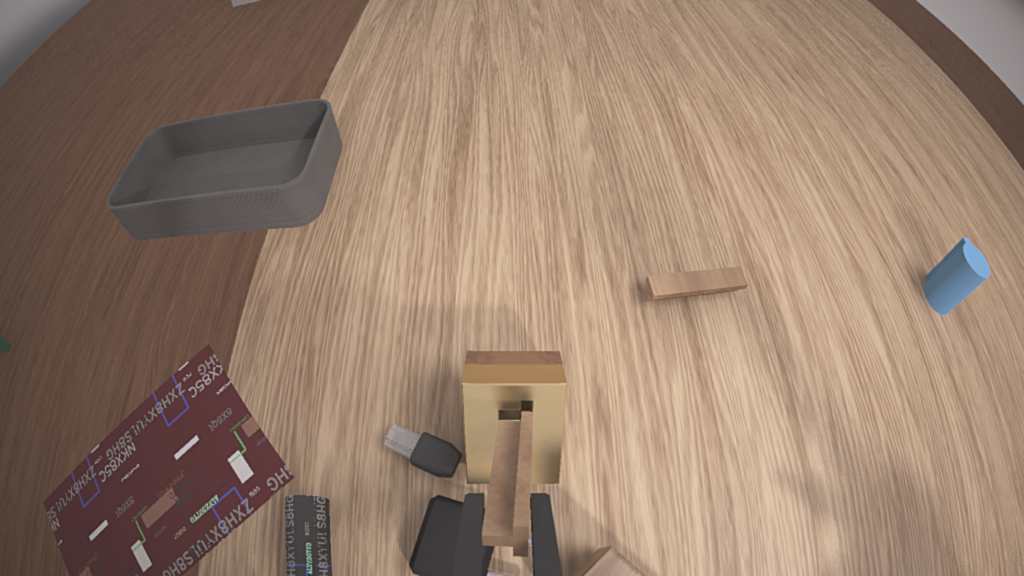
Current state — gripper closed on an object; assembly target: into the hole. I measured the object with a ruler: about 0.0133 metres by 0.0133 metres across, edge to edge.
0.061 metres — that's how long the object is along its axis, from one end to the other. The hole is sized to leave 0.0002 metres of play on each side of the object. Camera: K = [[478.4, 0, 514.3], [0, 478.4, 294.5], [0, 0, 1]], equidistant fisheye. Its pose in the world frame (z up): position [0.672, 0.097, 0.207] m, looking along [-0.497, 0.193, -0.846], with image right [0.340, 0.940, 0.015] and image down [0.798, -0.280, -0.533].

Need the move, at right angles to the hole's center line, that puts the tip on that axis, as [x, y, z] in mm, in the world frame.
[-0.1, 0.0, 0.1]
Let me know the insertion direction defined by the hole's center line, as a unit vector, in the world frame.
[-0.73, 0.26, -0.64]
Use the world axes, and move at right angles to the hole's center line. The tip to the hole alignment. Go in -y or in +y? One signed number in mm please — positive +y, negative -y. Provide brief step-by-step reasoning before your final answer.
Move right ≈ -0.1 mm, along [0.32, 0.95, 0.02]
Move away from the camera ≈ -0.1 mm, along [0.61, -0.18, -0.77]
y: -0.1 × 0.95 + -0.1 × -0.18 = -0.1 mm
=> -0.1
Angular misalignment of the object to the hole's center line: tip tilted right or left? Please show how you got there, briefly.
Tip at (515, 425)
50 mm back along its center line: (507, 515)
If it were straight, that would be at (518, 515)
The difference has a component of 10.7 px left
At about 3.32 px/mm, that's 10.7 / 3.32 = 3.2 mm
Its tail end leans asin(3.2 / 50) = 4° that way, so its tip points right
=> Right
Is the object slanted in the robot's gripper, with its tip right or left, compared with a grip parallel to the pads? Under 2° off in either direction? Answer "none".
Right
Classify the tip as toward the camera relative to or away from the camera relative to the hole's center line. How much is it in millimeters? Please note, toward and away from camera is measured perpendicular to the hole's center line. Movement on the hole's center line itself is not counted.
Away, 0.1 mm
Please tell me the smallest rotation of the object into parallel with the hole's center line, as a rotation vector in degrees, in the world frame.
[-2, 1, 3]
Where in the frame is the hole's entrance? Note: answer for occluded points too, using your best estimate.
(515, 415)
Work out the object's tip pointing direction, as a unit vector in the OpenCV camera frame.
[0.05, -0.31, 0.95]
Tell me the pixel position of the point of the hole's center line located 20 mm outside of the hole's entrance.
(516, 444)
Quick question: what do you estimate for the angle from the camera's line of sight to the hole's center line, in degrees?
33°
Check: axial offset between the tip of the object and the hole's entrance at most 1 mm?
No
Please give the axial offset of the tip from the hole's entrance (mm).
7.2 mm
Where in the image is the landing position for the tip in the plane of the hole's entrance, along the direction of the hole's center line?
(515, 415)
